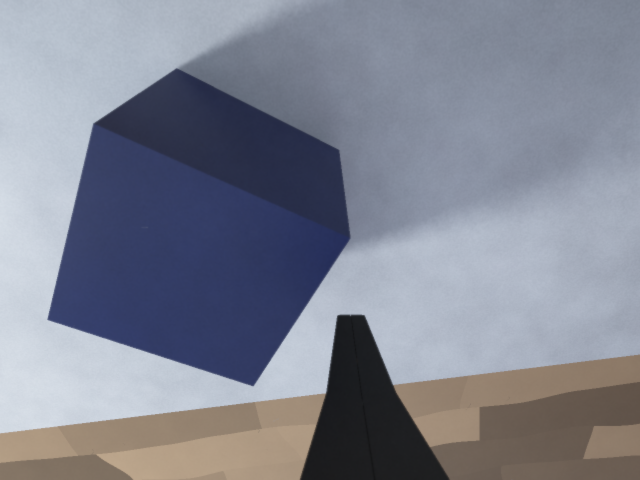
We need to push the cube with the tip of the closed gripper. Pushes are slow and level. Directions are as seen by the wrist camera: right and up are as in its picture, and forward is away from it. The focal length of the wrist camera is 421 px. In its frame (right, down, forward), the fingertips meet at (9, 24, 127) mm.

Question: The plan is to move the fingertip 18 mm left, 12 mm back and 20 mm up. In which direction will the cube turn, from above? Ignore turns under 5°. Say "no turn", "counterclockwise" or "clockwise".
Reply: counterclockwise

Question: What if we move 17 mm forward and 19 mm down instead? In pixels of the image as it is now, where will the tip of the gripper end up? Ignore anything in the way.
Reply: (346, 365)
